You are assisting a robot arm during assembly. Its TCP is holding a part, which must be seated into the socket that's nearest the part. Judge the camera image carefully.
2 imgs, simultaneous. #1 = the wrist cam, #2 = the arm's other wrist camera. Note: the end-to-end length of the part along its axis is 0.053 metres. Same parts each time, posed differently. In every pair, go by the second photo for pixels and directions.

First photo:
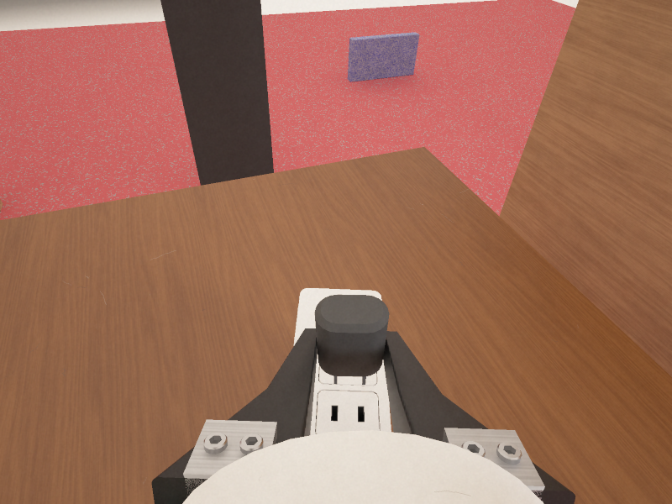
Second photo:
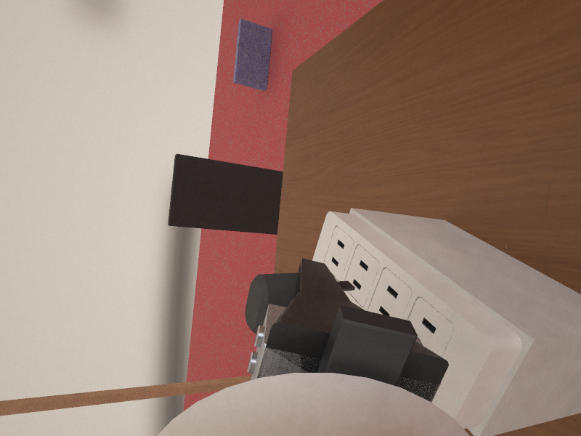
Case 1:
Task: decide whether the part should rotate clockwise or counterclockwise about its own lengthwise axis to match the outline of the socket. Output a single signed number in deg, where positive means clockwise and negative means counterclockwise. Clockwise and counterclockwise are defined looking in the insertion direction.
0

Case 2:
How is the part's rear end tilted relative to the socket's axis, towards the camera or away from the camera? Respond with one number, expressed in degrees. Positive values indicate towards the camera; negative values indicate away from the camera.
+2

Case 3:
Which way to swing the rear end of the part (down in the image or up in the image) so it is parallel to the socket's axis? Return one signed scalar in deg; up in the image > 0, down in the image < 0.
+4

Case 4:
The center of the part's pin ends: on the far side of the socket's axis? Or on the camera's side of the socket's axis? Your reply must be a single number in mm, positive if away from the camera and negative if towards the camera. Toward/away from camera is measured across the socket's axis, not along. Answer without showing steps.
+5.2

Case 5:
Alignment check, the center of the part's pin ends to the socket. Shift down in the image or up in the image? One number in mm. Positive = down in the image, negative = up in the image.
+3.2

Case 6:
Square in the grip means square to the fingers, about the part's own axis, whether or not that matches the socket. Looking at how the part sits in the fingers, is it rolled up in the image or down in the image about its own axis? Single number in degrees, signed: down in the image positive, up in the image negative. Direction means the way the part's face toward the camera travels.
0
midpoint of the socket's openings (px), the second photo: (388, 302)
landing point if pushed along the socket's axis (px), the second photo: (381, 296)
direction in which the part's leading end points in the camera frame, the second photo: [0.87, 0.03, 0.49]

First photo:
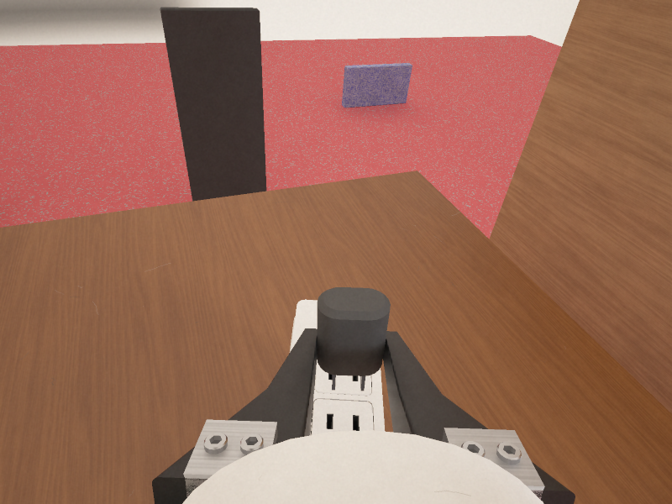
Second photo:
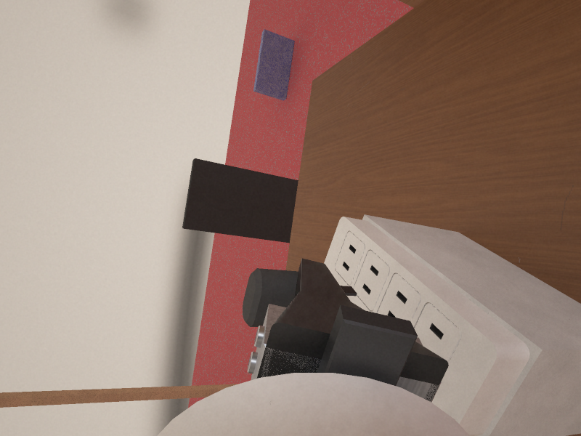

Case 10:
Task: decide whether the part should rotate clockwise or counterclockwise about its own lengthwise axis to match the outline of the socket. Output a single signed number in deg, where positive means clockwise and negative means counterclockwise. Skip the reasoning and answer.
0

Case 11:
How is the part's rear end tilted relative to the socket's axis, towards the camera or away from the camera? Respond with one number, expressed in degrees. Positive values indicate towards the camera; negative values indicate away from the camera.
-3

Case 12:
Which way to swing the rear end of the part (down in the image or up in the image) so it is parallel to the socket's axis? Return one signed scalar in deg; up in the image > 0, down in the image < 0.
+1

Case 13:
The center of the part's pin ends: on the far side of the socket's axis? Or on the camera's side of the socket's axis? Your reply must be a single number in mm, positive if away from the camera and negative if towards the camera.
+1.9

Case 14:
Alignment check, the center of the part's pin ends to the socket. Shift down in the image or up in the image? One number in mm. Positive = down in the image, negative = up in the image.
+1.1

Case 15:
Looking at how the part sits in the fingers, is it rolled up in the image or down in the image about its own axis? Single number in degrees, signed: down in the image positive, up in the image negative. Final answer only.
0
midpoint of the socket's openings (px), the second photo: (397, 307)
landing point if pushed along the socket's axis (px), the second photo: (394, 304)
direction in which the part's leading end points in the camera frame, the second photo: [0.92, 0.12, 0.36]
